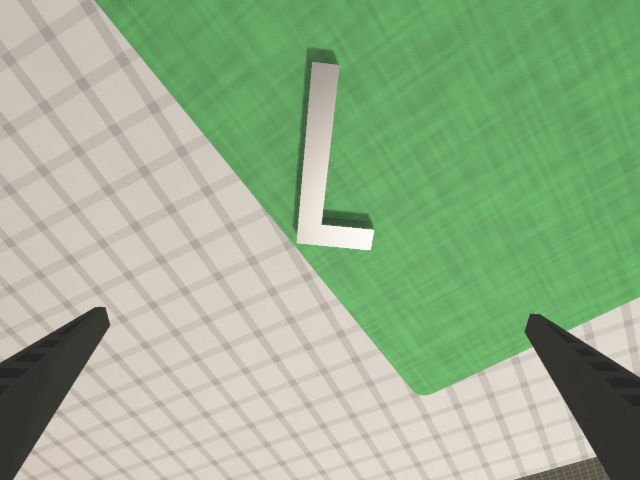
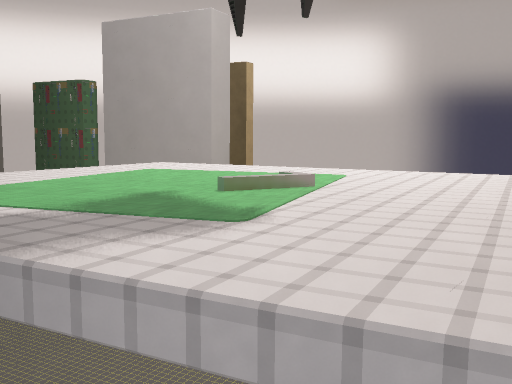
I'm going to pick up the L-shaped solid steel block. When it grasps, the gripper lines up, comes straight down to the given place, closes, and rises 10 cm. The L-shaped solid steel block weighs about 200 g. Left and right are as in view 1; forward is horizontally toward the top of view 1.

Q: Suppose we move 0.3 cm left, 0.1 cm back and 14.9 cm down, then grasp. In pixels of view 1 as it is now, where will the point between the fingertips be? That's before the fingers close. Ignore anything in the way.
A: (314, 165)

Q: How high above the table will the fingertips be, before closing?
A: 0.8 cm

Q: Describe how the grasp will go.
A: It's held firmly, and lifts cleanly.
